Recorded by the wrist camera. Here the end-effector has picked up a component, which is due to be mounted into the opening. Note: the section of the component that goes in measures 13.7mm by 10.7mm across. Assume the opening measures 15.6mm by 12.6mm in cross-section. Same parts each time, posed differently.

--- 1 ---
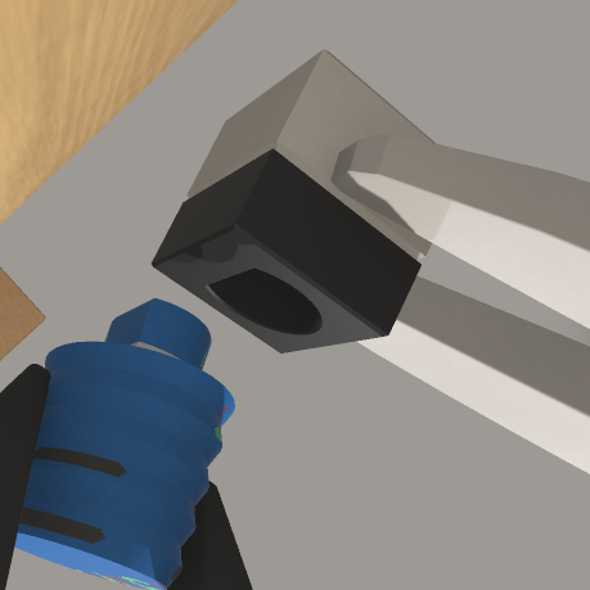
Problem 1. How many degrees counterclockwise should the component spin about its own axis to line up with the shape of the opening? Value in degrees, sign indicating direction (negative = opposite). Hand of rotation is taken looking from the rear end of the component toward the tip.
2

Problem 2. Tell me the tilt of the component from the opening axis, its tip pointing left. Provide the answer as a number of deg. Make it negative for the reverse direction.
7

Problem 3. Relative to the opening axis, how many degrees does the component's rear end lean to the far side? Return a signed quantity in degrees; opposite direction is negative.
-4
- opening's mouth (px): (260, 299)
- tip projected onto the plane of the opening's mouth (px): (188, 266)
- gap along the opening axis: 7.9 mm

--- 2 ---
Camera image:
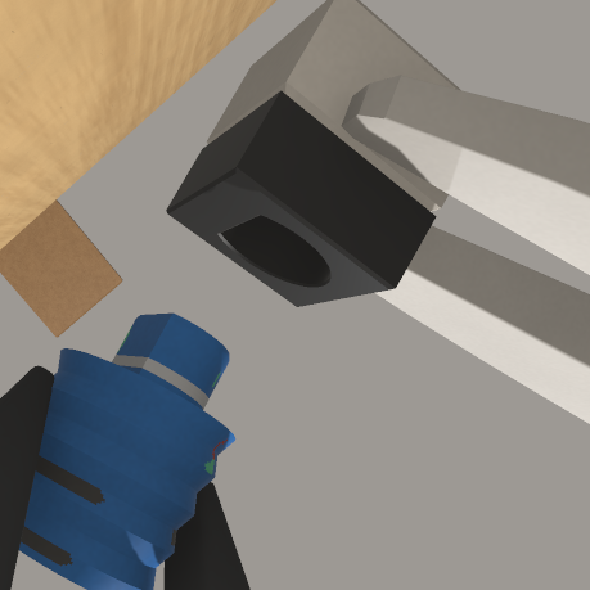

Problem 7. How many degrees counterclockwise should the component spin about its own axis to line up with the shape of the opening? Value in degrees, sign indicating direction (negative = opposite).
5

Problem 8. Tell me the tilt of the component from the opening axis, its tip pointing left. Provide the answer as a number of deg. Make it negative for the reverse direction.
1

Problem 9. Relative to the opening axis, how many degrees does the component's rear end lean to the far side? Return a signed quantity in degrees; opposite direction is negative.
2
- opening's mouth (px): (270, 249)
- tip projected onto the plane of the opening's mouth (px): (239, 229)
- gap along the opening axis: 14.1 mm

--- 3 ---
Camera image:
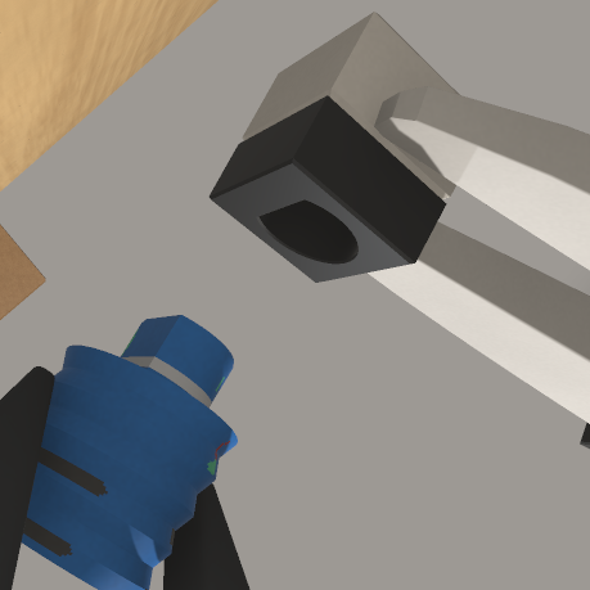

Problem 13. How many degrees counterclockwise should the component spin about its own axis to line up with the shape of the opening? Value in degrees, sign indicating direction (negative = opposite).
0

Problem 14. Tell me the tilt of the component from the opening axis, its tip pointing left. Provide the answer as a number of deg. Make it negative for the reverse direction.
-2

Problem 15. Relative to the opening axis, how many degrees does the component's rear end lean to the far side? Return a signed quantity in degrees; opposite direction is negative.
1
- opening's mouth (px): (305, 230)
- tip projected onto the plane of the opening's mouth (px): (286, 155)
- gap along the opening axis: 25.9 mm

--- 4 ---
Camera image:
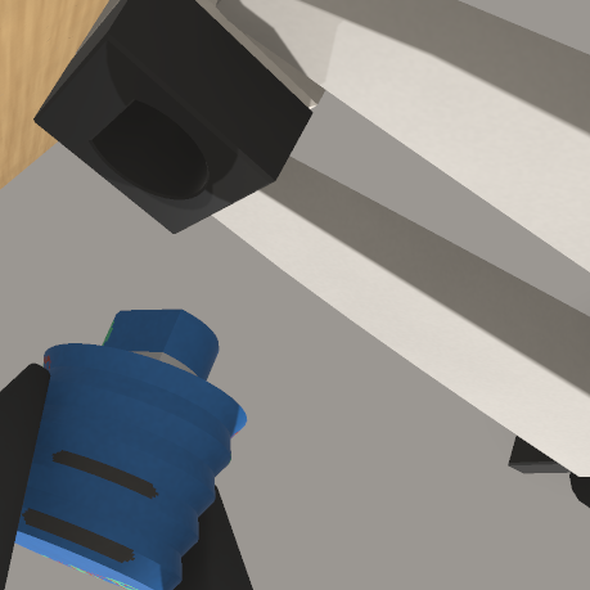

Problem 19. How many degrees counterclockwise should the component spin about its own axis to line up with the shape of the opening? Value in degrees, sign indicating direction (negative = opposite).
18

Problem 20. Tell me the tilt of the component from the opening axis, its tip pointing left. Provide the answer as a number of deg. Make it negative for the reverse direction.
5

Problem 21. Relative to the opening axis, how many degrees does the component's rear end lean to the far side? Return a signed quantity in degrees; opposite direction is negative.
0
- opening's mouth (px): (144, 150)
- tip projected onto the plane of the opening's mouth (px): (216, 239)
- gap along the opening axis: 13.1 mm

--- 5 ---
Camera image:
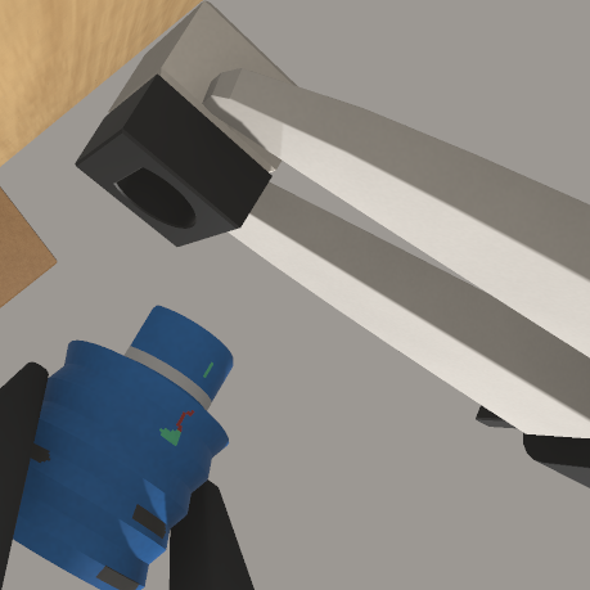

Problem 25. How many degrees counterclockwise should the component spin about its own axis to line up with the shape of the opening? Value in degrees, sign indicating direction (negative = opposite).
-30

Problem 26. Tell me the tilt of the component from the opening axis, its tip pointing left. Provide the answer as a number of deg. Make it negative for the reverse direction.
1

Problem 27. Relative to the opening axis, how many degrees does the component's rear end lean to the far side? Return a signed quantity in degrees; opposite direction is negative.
0
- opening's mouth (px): (152, 196)
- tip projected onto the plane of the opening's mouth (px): (286, 170)
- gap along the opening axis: 24.0 mm

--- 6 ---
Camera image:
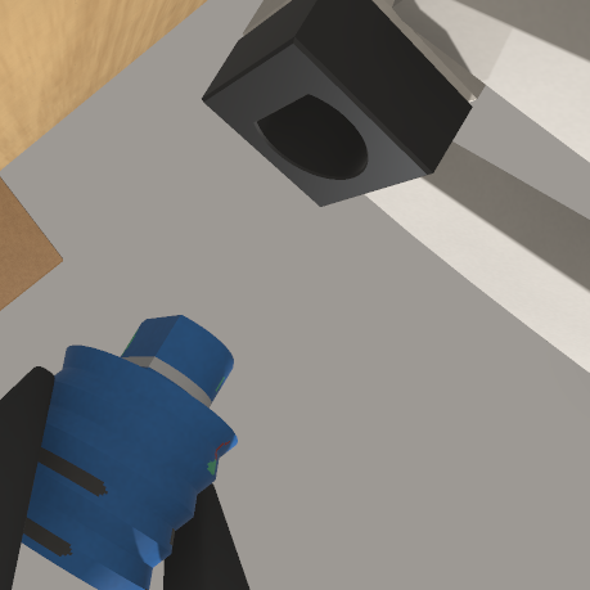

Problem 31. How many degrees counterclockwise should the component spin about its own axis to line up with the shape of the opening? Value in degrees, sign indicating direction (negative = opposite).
0

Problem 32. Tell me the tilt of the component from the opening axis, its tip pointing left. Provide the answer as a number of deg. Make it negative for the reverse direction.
0

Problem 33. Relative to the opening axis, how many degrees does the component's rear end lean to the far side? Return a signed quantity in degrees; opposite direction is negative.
0
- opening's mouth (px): (308, 136)
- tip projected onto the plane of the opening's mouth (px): (308, 136)
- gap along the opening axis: 29.3 mm

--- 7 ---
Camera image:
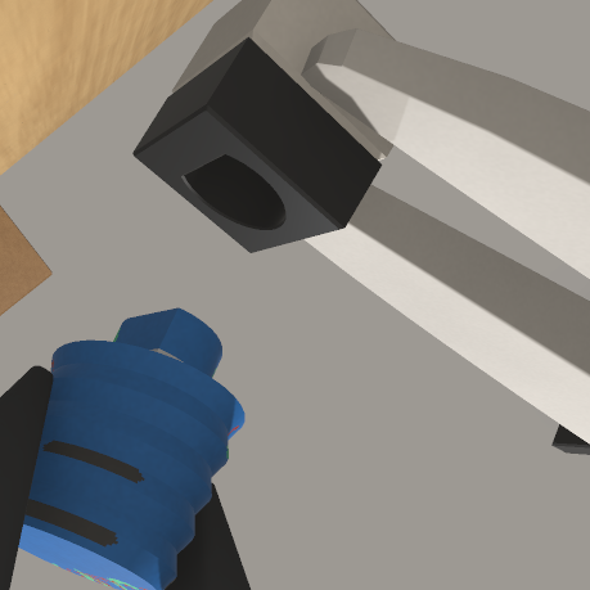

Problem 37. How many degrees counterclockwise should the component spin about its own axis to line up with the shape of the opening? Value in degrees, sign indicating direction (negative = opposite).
9

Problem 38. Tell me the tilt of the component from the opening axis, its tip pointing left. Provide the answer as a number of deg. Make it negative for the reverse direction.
5

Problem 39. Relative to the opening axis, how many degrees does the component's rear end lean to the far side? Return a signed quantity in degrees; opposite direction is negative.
-9
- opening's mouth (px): (230, 190)
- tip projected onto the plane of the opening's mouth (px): (257, 192)
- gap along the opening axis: 20.8 mm
